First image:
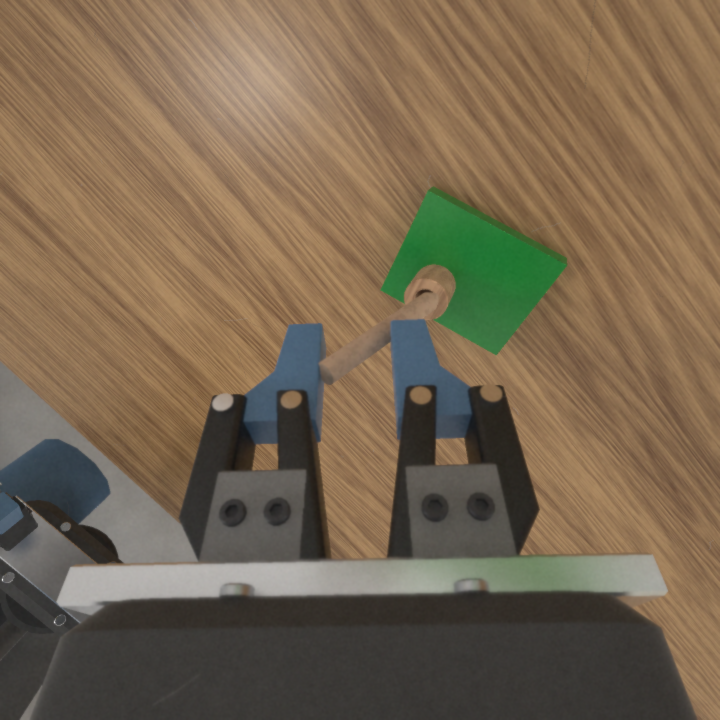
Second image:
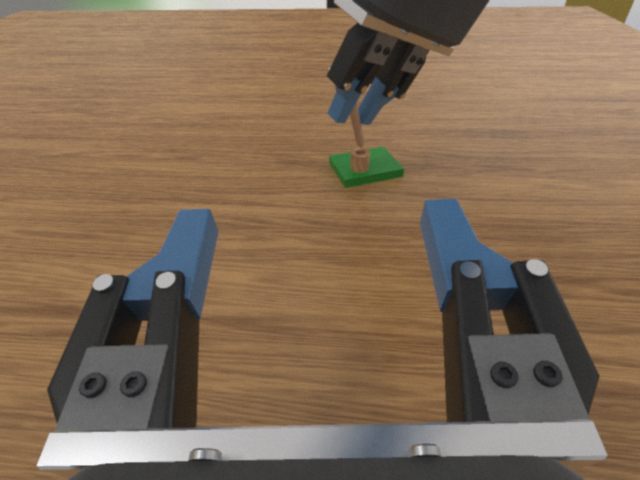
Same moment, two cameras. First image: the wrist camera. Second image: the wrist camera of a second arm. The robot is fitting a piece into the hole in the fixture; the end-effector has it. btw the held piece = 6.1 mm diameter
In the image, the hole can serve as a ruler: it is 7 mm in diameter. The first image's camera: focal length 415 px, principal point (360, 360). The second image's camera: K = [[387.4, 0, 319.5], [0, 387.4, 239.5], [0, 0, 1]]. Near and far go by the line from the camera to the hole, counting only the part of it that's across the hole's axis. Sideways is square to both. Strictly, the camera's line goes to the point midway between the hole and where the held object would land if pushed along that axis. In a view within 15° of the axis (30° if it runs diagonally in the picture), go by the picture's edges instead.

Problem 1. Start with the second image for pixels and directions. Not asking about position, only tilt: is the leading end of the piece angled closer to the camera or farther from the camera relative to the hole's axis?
farther

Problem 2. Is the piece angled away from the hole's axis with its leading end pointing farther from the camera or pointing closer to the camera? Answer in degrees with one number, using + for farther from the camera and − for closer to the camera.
20

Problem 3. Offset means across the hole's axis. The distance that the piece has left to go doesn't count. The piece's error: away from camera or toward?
Away from the camera.

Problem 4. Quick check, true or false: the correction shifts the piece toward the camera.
True
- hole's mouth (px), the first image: (425, 300)
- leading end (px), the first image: (435, 296)
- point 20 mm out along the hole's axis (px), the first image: (408, 328)
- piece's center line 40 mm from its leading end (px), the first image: (345, 359)
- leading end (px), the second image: (361, 146)
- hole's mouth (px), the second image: (360, 151)
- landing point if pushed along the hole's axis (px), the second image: (361, 149)
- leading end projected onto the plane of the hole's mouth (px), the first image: (437, 294)

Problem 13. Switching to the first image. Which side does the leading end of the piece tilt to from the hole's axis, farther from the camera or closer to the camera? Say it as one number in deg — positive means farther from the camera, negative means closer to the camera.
-14

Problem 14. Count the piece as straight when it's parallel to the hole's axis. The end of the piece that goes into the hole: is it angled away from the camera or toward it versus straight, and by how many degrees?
Toward the camera, 14°

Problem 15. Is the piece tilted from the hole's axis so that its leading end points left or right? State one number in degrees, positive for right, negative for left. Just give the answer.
18

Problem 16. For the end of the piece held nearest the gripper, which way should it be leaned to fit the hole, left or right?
right
